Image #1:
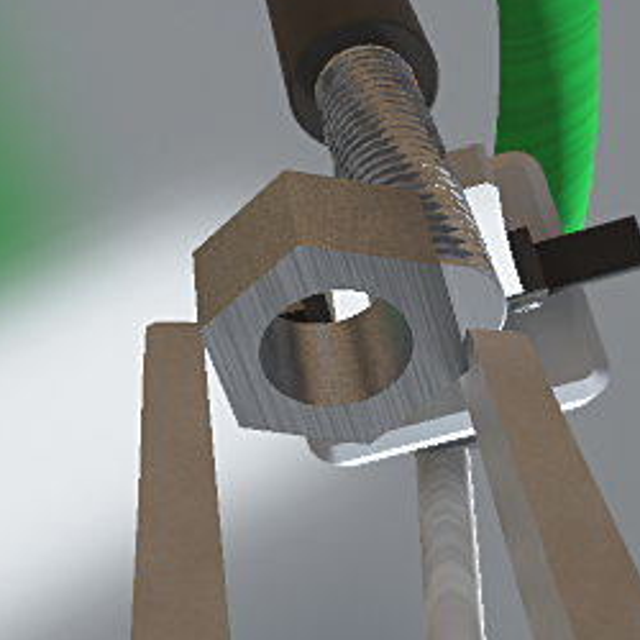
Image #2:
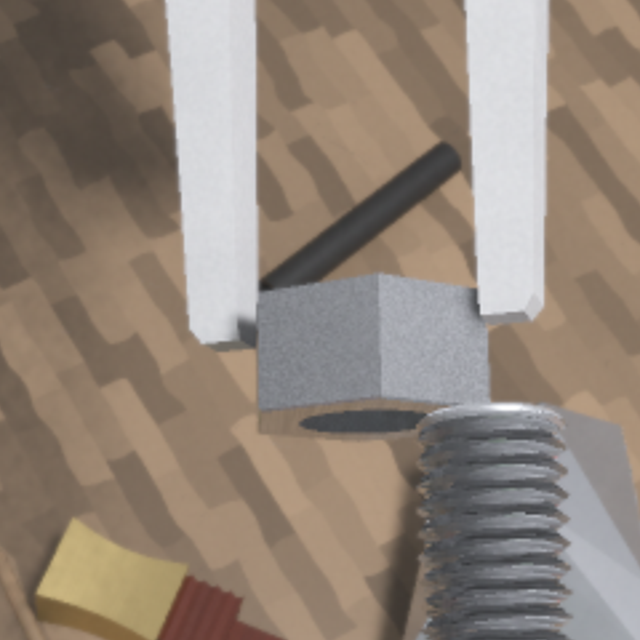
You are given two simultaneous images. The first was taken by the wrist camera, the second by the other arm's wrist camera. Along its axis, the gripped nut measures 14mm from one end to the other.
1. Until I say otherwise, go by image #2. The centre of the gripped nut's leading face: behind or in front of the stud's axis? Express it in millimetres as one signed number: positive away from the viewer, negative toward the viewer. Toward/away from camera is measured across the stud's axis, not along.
11.7

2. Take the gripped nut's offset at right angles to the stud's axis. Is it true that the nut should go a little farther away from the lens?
No

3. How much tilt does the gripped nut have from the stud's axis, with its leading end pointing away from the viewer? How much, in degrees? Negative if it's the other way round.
5

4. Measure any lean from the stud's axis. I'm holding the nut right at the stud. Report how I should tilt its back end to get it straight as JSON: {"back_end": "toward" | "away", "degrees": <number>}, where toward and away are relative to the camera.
{"back_end": "away", "degrees": 5}

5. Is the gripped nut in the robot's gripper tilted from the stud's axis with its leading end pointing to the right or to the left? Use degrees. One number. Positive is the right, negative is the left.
1
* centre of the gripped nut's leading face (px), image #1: (319, 269)
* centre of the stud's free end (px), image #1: (442, 316)
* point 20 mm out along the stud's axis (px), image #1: (479, 426)
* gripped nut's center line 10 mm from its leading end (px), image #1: (331, 327)
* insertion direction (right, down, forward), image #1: [0.01, -0.48, 0.88]
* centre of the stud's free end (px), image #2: (489, 420)
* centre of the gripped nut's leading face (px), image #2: (368, 422)
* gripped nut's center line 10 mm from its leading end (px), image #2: (366, 337)
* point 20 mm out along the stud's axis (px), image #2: (484, 243)
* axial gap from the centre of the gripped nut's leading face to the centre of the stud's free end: 3.2 mm
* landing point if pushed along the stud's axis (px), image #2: (369, 449)
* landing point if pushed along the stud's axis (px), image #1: (316, 253)

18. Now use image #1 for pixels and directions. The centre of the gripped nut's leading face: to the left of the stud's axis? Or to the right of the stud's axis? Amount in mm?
12.0 mm left

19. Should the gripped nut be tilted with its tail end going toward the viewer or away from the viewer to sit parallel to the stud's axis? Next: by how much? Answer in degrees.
5° toward

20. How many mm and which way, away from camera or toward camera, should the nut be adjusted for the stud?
13.1 mm away from the camera.

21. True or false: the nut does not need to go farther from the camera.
False
